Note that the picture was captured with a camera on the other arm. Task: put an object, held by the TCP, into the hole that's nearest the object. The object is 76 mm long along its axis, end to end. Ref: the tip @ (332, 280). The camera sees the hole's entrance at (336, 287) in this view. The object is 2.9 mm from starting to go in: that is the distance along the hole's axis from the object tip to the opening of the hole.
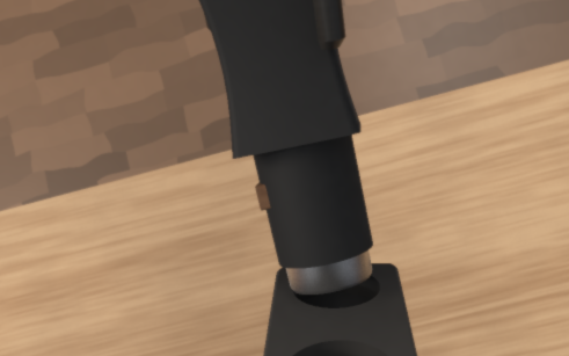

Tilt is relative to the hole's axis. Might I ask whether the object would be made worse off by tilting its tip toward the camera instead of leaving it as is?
Yes
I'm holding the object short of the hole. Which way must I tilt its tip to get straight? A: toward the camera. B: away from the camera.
B
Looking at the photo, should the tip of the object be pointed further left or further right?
It should be pointed further left.
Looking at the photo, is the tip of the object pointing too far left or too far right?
It's pointing too far right.
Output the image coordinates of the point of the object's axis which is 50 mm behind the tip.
(288, 81)
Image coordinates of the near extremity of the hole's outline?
(337, 308)
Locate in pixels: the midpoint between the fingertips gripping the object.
(271, 40)
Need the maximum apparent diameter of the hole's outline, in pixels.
87 px
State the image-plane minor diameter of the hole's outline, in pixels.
39 px
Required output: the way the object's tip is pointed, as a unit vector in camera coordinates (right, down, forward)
[0.20, 0.94, 0.27]
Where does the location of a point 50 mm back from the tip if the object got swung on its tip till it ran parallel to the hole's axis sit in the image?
(324, 80)
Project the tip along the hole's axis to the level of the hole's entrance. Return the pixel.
(332, 290)
